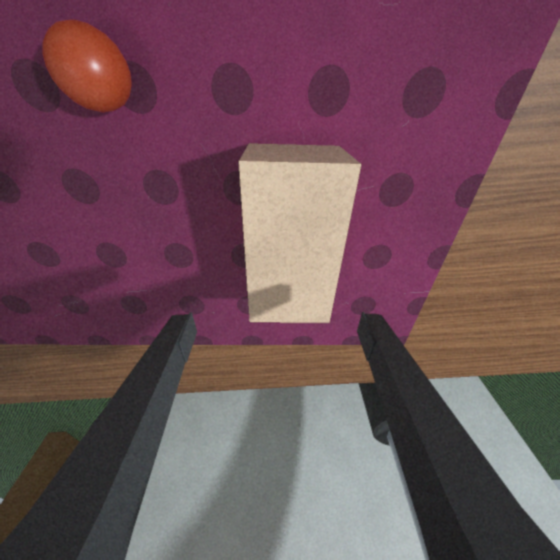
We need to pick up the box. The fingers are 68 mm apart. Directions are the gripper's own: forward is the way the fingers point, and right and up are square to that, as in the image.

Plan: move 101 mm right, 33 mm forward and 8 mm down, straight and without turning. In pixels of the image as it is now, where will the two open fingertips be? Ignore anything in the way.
[401, 287] and [526, 286]

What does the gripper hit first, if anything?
Nothing

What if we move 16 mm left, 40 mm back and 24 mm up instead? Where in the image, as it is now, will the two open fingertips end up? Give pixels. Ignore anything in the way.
[58, 378] and [357, 377]

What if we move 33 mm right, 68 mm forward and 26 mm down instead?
[275, 277] and [372, 277]

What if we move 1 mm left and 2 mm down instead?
[192, 325] and [354, 324]

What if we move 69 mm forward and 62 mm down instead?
[233, 313] and [320, 313]

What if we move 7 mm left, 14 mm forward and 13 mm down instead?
[193, 320] and [331, 320]

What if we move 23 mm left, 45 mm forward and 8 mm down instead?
[178, 275] and [296, 274]

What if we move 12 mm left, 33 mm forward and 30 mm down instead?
[198, 318] and [314, 317]

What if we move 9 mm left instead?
[172, 322] and [336, 321]
